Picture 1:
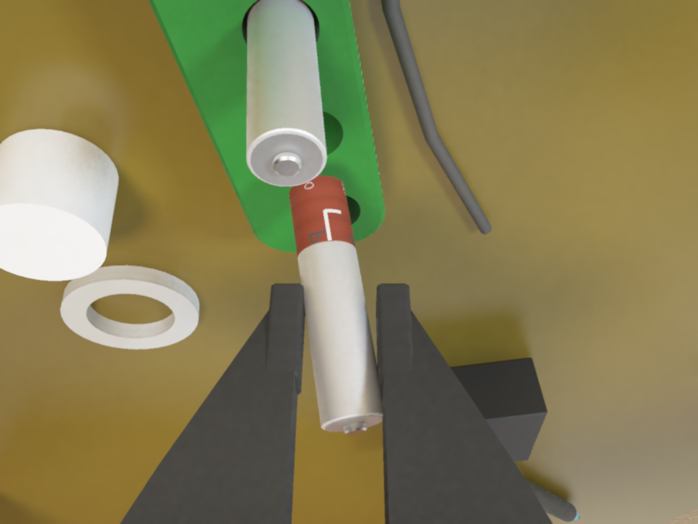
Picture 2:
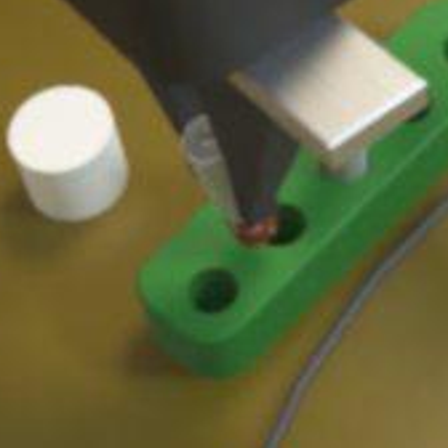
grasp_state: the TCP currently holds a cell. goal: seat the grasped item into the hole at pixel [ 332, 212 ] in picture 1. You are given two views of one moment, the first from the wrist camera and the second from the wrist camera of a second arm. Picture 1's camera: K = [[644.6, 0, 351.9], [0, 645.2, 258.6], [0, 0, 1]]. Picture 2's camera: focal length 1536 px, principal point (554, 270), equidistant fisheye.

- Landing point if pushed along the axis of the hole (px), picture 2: (257, 242)
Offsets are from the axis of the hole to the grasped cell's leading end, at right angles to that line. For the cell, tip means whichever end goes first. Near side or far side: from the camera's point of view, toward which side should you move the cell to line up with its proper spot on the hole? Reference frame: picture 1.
Far side
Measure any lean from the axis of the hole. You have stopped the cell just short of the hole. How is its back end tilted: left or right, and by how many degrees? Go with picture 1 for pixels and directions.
Right, 4°
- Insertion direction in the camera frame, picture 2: [-0.05, 0.53, 0.85]
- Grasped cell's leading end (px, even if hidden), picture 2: (253, 225)
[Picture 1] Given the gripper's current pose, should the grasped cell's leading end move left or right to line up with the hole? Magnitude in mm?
Right, 2.7 mm
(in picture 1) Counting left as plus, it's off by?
2.7 mm
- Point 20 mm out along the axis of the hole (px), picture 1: (339, 290)
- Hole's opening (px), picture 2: (212, 290)
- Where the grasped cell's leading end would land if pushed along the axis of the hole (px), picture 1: (314, 162)
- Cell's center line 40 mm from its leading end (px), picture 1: (350, 399)
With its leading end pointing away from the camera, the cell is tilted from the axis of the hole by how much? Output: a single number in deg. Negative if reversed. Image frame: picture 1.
-11
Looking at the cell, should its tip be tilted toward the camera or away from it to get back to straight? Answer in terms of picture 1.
away
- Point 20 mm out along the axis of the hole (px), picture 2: (199, 242)
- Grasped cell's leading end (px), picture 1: (316, 189)
